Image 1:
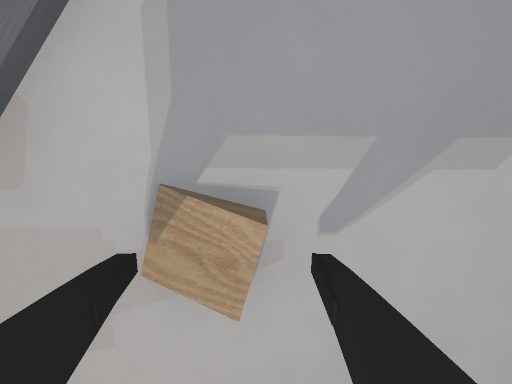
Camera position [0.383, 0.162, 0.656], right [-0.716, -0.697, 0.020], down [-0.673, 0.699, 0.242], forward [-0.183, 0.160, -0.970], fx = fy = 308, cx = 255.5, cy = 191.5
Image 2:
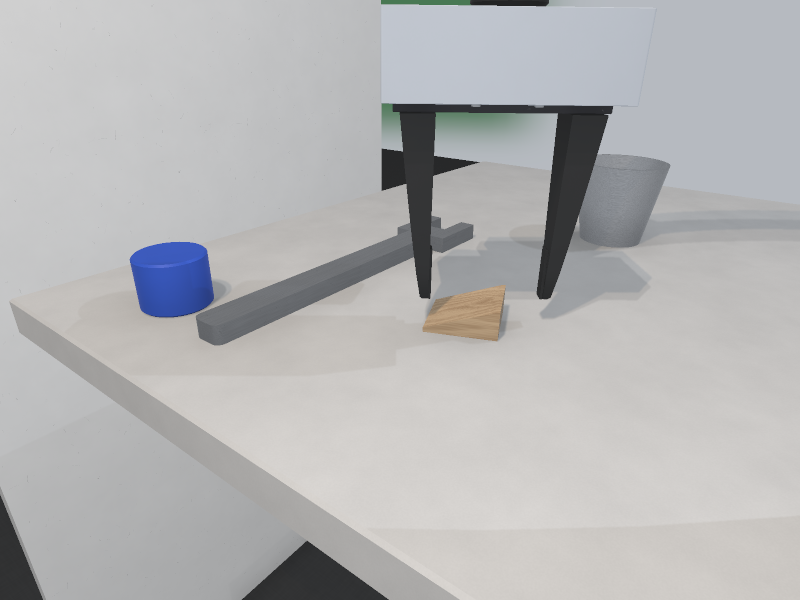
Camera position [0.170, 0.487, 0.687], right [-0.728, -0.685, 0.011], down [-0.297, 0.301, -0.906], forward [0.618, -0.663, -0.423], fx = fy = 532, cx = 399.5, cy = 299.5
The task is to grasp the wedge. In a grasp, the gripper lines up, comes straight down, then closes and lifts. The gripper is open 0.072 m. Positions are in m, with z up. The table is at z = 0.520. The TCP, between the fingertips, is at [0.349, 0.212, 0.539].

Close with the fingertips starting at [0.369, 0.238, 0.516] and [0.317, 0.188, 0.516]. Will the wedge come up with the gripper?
No
